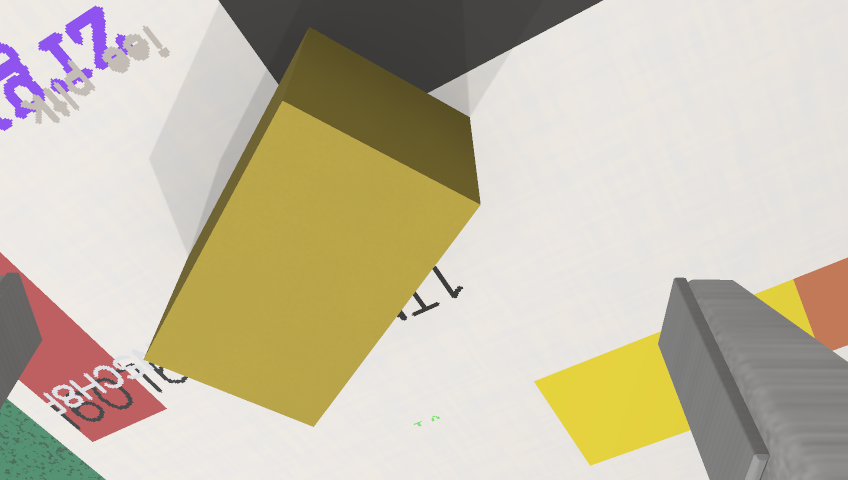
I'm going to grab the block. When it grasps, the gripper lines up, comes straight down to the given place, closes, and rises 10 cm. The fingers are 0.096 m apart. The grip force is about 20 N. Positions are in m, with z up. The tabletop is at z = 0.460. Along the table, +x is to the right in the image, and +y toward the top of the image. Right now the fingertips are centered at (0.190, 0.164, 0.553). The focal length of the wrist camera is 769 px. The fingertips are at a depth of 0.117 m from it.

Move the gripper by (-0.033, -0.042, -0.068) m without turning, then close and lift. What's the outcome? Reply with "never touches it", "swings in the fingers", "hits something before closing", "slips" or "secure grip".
secure grip

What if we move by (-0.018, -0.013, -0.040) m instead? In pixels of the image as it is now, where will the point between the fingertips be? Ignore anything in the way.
(279, 232)

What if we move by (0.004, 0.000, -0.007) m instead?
(376, 280)

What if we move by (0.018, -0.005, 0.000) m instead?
(470, 334)

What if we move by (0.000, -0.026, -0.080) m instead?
(379, 191)

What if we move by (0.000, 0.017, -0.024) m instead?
(355, 135)

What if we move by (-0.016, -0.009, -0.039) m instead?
(285, 218)
